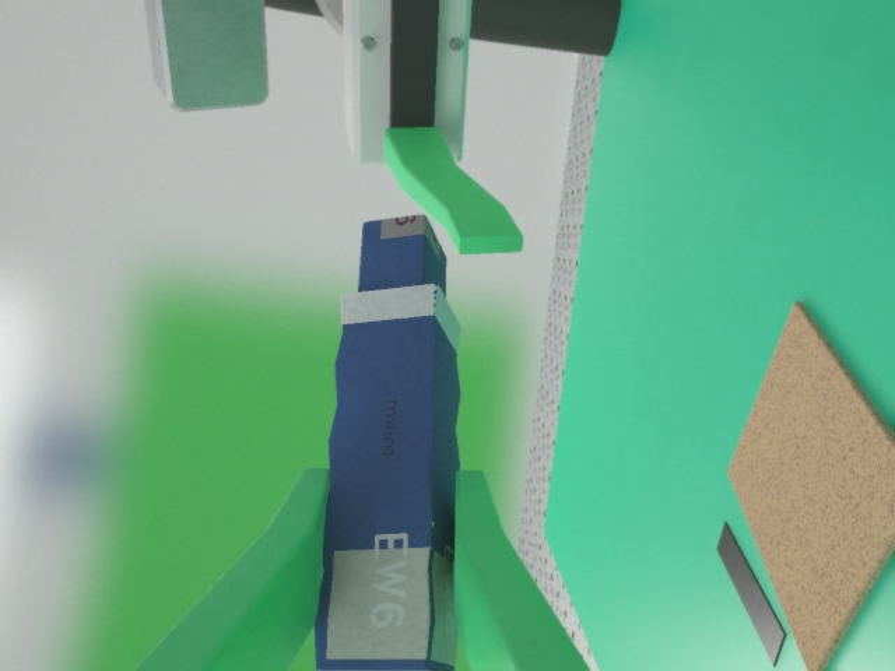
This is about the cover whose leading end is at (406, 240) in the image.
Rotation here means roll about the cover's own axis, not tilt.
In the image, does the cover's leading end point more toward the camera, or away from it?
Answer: Away
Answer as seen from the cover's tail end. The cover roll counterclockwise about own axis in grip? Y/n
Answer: Yes
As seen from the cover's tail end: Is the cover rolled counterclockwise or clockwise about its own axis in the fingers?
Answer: Counterclockwise
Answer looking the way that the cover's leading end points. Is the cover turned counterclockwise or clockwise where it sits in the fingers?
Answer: Counterclockwise
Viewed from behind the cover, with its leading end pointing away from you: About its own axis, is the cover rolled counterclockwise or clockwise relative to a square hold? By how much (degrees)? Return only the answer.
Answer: Counterclockwise, 14.6°
